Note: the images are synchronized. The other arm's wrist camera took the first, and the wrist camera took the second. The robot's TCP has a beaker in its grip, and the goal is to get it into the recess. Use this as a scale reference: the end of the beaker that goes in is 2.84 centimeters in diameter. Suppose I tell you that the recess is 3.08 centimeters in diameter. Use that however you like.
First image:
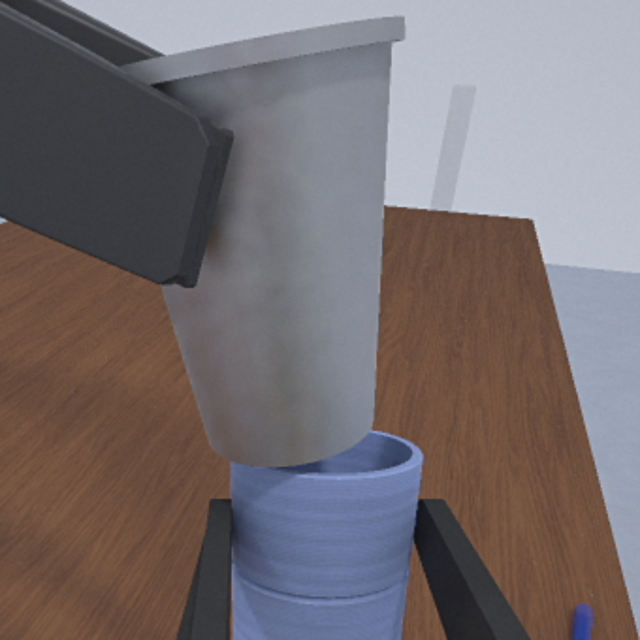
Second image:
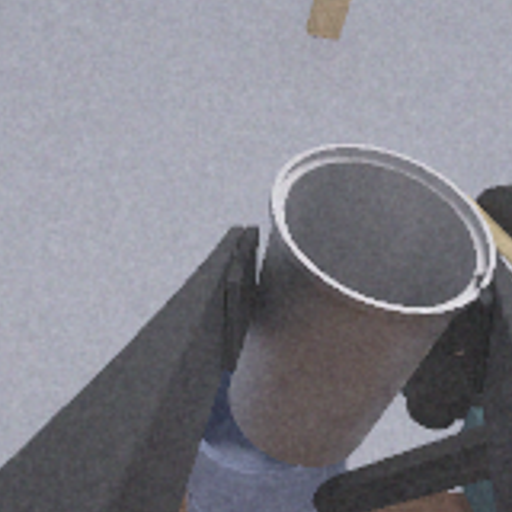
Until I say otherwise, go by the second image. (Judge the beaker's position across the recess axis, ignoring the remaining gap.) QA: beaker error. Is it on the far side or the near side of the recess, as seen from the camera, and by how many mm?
Near side, 4.4 mm

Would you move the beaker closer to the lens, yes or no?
No

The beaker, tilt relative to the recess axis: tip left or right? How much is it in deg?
Left, 15°

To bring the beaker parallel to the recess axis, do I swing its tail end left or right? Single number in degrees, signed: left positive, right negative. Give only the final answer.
15

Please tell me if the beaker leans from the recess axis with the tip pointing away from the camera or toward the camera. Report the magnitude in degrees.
Away, 2°
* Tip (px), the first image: (289, 425)
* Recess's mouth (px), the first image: (325, 447)
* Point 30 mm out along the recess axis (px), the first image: (335, 264)
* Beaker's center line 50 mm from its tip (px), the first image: (243, 57)
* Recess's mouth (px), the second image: (267, 402)
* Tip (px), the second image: (299, 404)
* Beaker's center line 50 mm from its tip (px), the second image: (384, 225)
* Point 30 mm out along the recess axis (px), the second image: (268, 295)
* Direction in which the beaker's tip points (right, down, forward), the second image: [-0.31, 0.70, 0.64]
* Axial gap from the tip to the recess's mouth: 4.9 mm
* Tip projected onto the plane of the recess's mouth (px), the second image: (298, 420)
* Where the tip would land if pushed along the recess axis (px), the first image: (288, 452)
